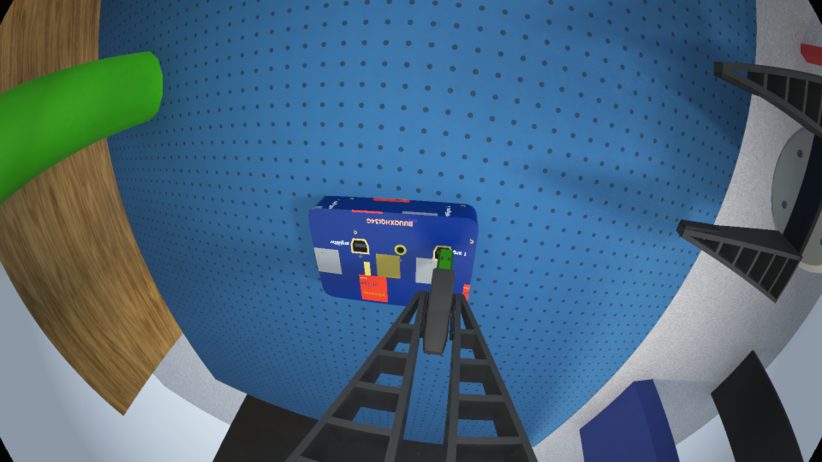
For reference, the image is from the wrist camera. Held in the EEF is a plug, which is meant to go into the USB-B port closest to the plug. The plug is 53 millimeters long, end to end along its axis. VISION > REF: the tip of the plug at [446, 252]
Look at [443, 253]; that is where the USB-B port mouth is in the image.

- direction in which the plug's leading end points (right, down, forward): [0.16, -0.81, 0.56]
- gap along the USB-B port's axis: 3.7 mm
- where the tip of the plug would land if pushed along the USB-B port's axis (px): [446, 248]
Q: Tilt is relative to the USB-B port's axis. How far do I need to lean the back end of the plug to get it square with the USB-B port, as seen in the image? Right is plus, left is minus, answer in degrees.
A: 2°
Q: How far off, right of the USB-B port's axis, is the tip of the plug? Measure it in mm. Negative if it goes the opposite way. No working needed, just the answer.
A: 1.7
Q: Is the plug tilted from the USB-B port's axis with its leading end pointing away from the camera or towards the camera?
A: towards
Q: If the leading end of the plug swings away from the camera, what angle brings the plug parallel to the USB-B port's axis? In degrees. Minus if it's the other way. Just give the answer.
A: 25
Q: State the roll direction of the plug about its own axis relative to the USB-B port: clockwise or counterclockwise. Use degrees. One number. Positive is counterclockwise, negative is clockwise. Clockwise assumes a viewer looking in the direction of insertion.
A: 0
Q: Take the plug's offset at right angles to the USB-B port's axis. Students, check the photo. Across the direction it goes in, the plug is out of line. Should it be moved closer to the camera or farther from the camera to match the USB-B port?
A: Farther
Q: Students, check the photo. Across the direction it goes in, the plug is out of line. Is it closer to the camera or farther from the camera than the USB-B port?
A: Closer
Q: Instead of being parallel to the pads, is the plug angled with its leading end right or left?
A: right
